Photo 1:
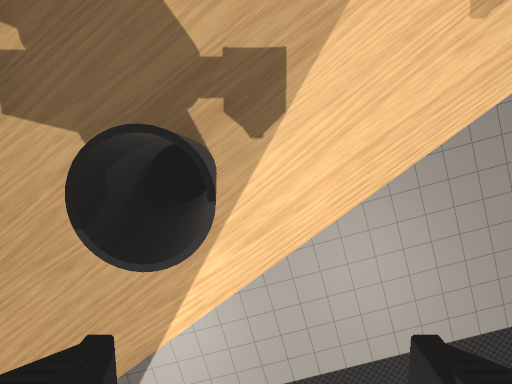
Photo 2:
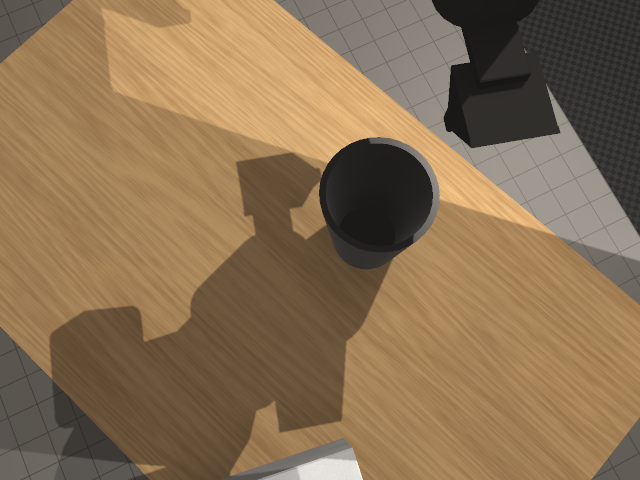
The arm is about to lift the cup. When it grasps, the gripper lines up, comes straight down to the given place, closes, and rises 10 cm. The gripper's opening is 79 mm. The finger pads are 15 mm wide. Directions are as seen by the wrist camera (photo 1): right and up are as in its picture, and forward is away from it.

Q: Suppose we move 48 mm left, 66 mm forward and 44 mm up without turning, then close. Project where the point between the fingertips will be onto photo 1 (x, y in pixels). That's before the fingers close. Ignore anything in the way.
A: (148, 197)

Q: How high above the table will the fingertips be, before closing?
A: 83 mm

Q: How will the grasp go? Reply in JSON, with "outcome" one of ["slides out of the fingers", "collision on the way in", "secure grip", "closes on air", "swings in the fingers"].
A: {"outcome": "secure grip"}

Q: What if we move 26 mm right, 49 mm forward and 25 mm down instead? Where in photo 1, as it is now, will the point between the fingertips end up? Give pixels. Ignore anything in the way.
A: (327, 374)

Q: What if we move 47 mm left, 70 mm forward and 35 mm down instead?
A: (153, 375)
